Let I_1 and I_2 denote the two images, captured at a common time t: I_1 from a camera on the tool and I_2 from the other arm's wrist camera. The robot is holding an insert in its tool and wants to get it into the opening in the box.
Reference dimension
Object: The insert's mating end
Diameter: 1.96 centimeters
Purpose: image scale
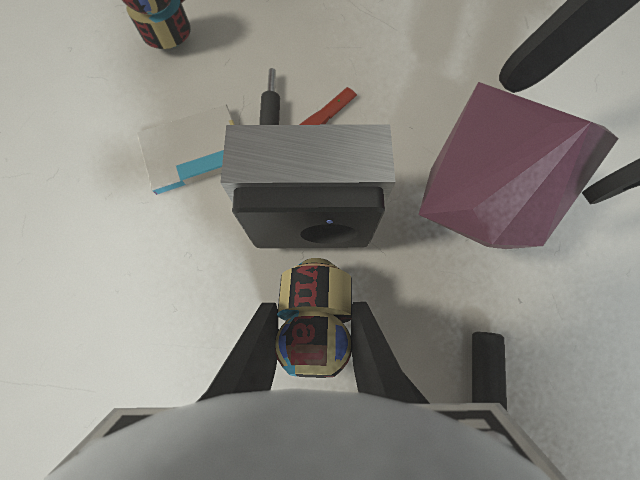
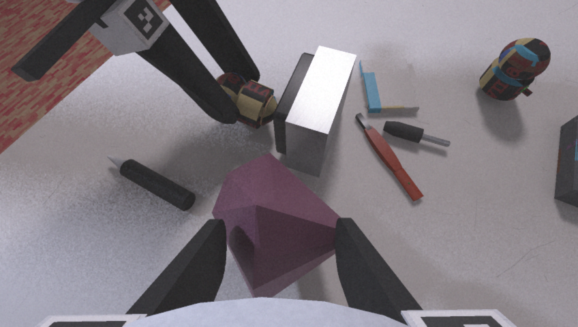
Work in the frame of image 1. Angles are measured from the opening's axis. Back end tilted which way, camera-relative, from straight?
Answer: Toward the camera.
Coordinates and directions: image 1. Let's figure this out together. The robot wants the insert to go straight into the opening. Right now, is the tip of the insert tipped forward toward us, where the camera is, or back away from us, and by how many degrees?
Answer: Back away from us, 8.8 degrees.
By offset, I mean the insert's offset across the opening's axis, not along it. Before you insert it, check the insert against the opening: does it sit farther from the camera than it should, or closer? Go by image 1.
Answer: Farther
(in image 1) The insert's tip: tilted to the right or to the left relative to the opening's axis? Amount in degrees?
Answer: right, 2.5°
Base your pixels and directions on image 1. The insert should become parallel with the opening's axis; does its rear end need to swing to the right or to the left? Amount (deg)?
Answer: right, 2.5°
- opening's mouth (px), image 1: [328, 234]
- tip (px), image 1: [317, 263]
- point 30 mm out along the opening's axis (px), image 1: [330, 317]
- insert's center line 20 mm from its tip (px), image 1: [314, 314]
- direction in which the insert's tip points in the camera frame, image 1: [0.03, -0.89, 0.46]
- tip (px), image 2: [274, 113]
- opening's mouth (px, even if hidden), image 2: [284, 114]
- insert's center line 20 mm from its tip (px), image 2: [245, 100]
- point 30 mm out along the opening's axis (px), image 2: [238, 101]
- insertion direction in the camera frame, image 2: [0.94, 0.30, -0.16]
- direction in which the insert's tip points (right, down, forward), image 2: [0.91, 0.41, -0.04]
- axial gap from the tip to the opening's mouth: 8.8 mm
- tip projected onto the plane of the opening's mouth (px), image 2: [287, 117]
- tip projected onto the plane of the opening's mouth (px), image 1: [317, 242]
